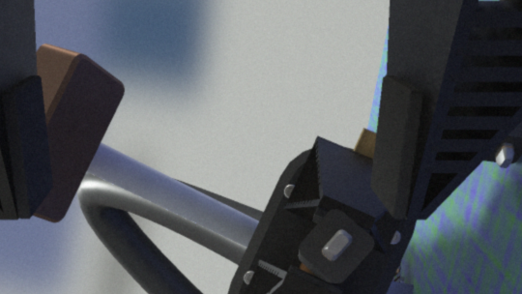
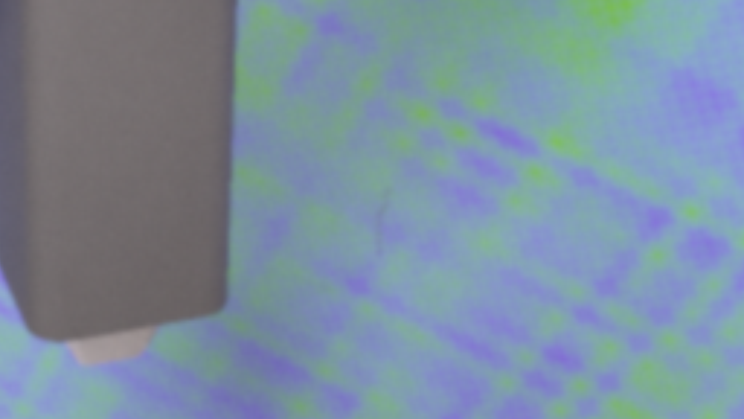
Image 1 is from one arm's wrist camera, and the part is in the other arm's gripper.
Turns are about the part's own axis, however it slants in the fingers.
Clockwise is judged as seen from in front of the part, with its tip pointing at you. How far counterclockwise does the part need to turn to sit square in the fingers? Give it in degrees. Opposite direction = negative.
16.9
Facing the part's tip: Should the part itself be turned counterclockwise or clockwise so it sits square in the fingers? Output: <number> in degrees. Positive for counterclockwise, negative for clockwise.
16.9
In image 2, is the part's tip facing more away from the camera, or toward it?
Away
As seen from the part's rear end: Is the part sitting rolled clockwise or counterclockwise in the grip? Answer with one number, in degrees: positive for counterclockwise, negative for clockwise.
16.9
